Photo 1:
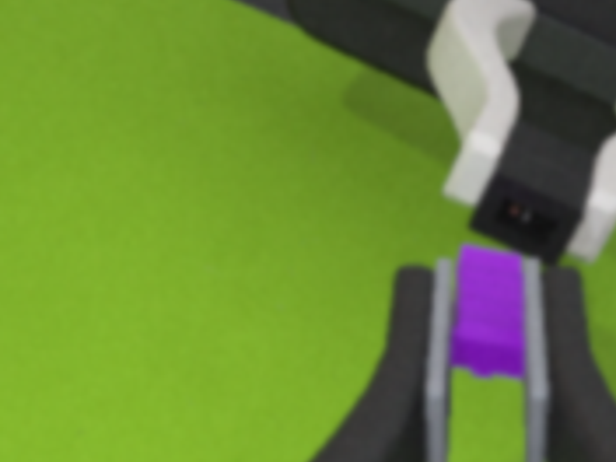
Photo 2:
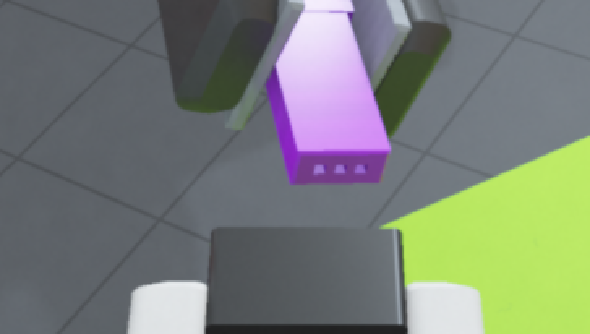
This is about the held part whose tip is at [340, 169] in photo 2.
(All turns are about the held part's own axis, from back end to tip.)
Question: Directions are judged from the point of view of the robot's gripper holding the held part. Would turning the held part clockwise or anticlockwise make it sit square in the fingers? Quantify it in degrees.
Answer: anticlockwise, 13.0°

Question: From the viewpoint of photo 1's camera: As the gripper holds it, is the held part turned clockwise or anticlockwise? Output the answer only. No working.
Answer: clockwise

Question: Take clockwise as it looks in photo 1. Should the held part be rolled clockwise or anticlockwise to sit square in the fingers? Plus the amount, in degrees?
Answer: anticlockwise, 13.0°

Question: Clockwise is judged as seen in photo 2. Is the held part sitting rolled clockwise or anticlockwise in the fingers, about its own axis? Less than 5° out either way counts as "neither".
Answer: anticlockwise
